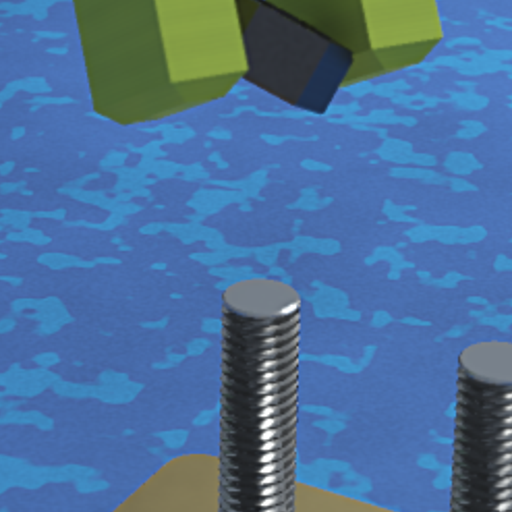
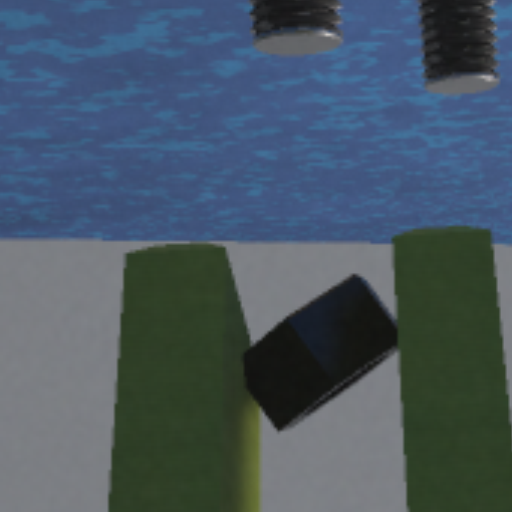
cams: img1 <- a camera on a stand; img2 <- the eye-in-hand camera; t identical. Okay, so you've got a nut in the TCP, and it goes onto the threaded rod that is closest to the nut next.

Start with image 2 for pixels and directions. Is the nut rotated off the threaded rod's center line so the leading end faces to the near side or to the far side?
far side

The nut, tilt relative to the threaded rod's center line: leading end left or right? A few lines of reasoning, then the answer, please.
Leading end at [299, 319]
10 mm back along its center line: [368, 415]
If it were straight, that would be at [306, 438]
The difference has a component of 63.5 px right
At about 11.94 px/mm, that's 63.5 / 11.94 = 5.3 mm
Its tail end leans asin(5.3 / 10) = 32° that way, so its leading end points left
=> left

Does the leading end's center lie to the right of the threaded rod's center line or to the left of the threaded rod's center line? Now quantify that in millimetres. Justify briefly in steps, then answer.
Leading end at [299, 319], threaded rod at [297, 44]
Gap along the axis ≈ 23.3 mm
Pushed straight on, it lands at [282, 46]
Its miss has a component of 15.4 px left
Scale that way ≈ 11.81 px/mm
Offset = 15.4 / 11.81 = 1.3 mm
=> 1.3 mm left

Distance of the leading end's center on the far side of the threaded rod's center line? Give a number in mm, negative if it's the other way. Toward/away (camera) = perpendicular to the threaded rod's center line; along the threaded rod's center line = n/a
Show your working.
Image 2: leading end at [299, 319], threaded rod at [297, 44]
Image 1: leading end at [254, 79], threaded rod at [260, 295]
Let g be the gap along the axis, d the offset away from image 2's camera, and s the offset to the right in image 2
s ≈ -1.3 mm
In image 2 it looks 22.7 mm out along the axis: 0.97 g + 0.25 d = 22.7
In image 1 it looks 20.3 mm out along the axis: 0.89 g - 0.42 d + 0.18 s = 20.3
Solving: g = 23.3 mm, d = 0.5 mm
=> 0.5
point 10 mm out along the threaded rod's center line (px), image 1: [262, 203]
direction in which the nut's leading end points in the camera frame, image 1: [-0.48, 0.87, 0.05]
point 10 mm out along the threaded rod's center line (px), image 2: [304, 161]
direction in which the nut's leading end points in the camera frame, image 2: [-0.59, -0.81, 0.05]
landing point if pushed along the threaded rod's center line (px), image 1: [250, 299]

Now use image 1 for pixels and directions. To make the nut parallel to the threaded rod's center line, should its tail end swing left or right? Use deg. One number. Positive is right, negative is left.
-28

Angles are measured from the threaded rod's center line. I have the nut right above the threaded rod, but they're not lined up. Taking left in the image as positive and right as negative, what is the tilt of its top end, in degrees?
-28°

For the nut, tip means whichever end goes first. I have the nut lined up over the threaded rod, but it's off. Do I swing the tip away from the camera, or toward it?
Away from the camera.

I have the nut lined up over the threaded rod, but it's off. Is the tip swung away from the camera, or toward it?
Toward the camera.

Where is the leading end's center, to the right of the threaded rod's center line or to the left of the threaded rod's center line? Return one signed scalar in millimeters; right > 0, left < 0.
-1.0
